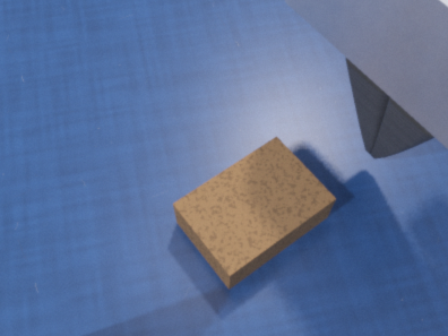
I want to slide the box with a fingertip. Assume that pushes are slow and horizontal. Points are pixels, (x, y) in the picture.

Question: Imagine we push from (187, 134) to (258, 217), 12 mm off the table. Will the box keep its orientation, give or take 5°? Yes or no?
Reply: Yes
